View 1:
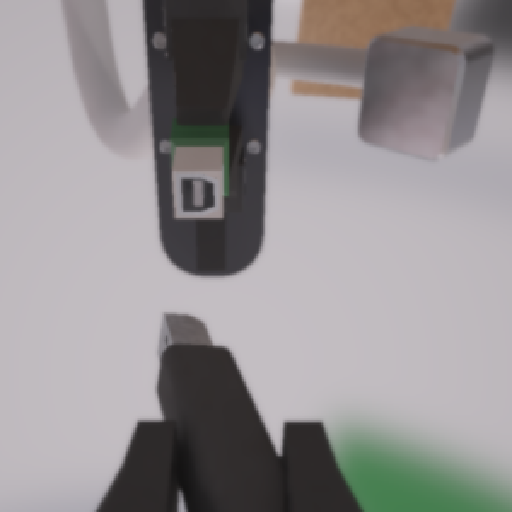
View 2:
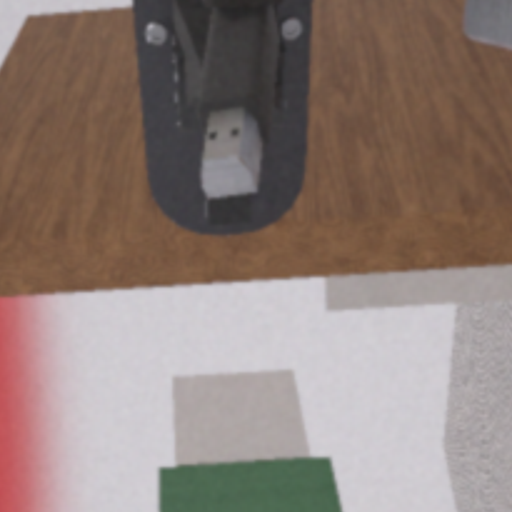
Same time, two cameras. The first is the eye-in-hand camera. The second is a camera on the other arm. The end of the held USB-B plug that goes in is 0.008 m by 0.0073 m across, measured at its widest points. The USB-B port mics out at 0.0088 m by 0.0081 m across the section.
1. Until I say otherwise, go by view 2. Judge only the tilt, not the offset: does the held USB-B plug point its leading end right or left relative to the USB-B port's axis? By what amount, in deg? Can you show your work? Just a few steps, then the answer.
Leading end at (226, 177)
30 mm back along its center line: (242, 60)
If it were straight, that would be at (214, 99)
The difference has a component of 31.5 px right
At about 5.73 px/mm, that's 31.5 / 5.73 = 5.5 mm
Its tail end leans asin(5.5 / 30) = 11° that way, so its leading end points left
So: Left, 11°

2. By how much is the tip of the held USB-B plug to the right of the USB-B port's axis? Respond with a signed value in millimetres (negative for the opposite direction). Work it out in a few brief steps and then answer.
Leading end at (226, 177), USB-B port at (233, 416)
Gap along the axis ≈ 55.9 mm
Pushed straight in, it lands at (262, 418)
Its miss has a component of 27.9 px right
Scale that way ≈ 9.3 px/mm
Offset = 27.9 / 9.3 = 3.0 mm
So: 3.0

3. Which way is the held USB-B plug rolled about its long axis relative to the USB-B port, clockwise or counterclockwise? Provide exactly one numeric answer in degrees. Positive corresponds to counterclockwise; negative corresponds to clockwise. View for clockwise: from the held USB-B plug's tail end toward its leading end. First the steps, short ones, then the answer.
Across its leading end, its midline runs from (201, 181) to (251, 174)
Matched to the USB-B port, that would run from (200, 176) to (252, 179)
So it's rolled about 13° clockwise
So: -13

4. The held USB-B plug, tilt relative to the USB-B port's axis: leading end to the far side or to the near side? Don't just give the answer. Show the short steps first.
Leading end at (226, 177)
30 mm back along its center line: (242, 60)
If it were straight, that would be at (214, 99)
The difference has a component of 38.2 px to the near side
At about 5.74 px/mm, that's 38.2 / 5.74 = 6.7 mm
Its tail end leans asin(6.7 / 30) = 13° that way, so its leading end points to the far side
So: Far side

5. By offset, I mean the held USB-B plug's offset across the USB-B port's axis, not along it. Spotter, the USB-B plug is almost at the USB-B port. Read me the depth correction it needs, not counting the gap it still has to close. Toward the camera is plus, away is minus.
+1.0 mm
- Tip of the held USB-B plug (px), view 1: (180, 333)
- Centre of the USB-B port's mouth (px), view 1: (198, 195)
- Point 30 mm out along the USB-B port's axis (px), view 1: (192, 264)
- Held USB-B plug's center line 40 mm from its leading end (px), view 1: (237, 496)
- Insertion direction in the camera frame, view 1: [0.01, -0.69, 0.72]
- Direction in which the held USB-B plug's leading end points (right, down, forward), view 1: [-0.23, -0.54, 0.81]
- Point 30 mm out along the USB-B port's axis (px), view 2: (216, 265)
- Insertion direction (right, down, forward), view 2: [0.08, 0.68, -0.73]
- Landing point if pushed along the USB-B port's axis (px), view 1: (194, 183)
